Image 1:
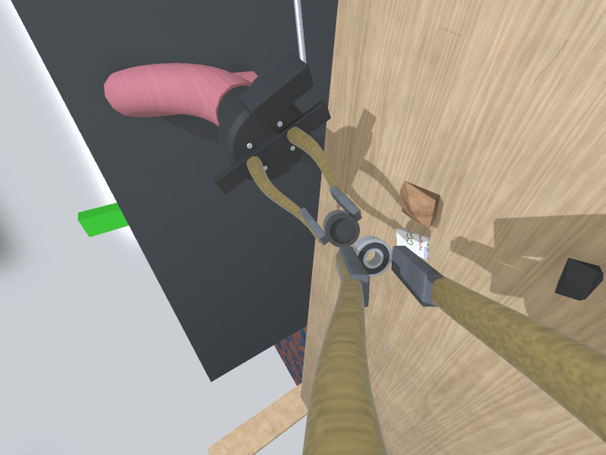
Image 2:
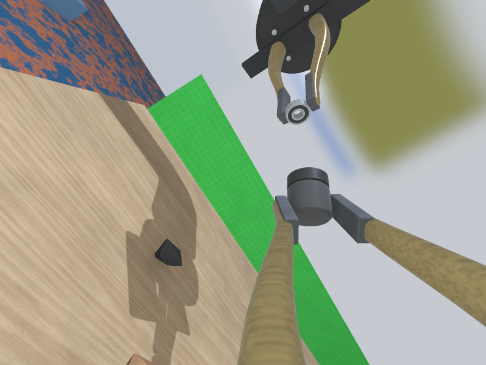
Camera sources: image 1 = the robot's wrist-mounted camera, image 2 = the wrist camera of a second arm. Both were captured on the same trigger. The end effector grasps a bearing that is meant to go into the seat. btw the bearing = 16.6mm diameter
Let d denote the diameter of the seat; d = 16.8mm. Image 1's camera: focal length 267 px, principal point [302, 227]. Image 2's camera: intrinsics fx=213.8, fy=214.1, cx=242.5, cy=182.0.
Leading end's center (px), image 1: [368, 254]
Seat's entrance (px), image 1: [342, 231]
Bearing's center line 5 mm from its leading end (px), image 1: [372, 258]
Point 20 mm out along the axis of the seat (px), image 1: [347, 238]
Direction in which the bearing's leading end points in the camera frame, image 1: [-0.16, -0.24, 0.96]
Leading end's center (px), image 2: [298, 114]
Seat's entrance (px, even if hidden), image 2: [307, 178]
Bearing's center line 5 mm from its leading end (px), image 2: [297, 110]
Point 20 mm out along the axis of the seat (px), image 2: [305, 150]
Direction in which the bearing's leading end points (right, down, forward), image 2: [-0.01, 0.76, -0.65]
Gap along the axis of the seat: 53.3 mm
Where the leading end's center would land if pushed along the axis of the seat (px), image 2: [300, 179]
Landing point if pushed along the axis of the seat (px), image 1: [348, 230]

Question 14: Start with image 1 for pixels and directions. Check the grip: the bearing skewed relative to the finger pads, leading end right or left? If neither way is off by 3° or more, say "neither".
Left

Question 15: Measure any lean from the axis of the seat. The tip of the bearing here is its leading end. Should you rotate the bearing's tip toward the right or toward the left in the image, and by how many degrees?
Toward the right, 10°

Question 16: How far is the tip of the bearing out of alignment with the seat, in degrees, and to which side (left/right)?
10 degrees, left

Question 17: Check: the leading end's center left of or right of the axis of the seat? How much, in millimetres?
3.3 mm right

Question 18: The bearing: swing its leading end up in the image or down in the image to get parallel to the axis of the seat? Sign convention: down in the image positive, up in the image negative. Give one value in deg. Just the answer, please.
3
